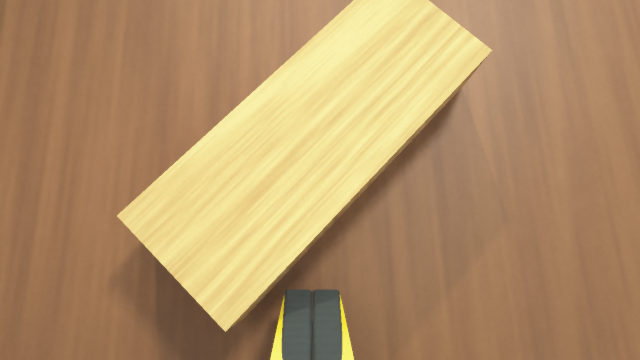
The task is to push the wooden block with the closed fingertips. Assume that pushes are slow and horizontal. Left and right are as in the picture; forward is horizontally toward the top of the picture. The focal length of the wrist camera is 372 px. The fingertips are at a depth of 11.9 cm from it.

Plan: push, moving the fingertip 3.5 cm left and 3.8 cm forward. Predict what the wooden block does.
It slides, and turns clockwise by about 35° (seen from above).

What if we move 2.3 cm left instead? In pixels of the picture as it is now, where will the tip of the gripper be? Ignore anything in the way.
(241, 299)
